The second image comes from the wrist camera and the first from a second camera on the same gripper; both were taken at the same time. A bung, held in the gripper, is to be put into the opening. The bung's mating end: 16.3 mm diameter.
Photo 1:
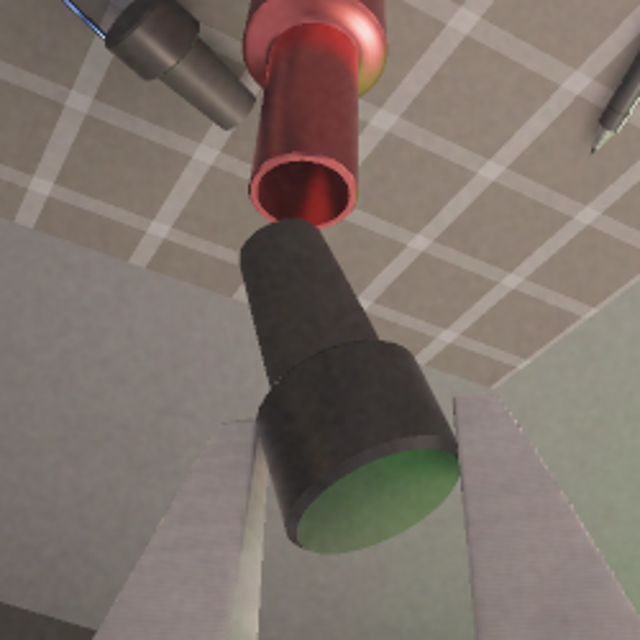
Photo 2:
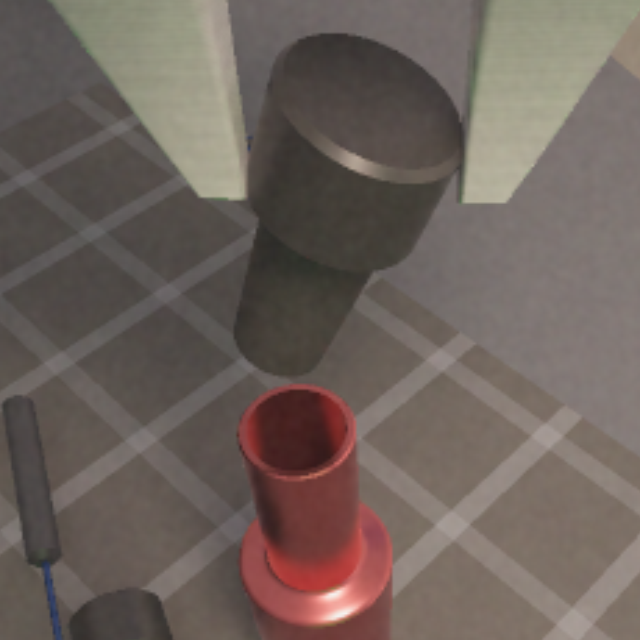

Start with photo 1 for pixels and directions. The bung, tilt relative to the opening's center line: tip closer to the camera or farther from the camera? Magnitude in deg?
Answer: 5 degrees farther
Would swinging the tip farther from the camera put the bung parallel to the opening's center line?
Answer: No
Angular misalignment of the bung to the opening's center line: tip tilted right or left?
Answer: Left
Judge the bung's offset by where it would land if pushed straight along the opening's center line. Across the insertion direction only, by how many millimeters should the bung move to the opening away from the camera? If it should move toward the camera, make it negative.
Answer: +3.8 mm
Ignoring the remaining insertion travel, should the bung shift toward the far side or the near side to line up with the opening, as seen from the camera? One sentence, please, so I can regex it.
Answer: It should shift toward the far side.
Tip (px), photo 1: (281, 251)
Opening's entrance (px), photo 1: (303, 194)
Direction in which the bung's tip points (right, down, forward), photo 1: [-0.35, -0.57, 0.74]
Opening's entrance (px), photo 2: (296, 428)
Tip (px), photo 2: (279, 339)
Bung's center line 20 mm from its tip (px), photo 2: (316, 246)
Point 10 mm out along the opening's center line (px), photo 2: (291, 390)
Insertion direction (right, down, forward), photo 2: [-0.01, 0.52, 0.85]
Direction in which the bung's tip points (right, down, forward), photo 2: [-0.36, 0.45, 0.82]
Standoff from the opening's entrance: 16.9 mm
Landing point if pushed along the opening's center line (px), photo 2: (290, 407)
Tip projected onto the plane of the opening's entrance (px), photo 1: (289, 178)
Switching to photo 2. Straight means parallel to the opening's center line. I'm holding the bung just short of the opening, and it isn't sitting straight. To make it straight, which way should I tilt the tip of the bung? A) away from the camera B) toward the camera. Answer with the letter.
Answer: B
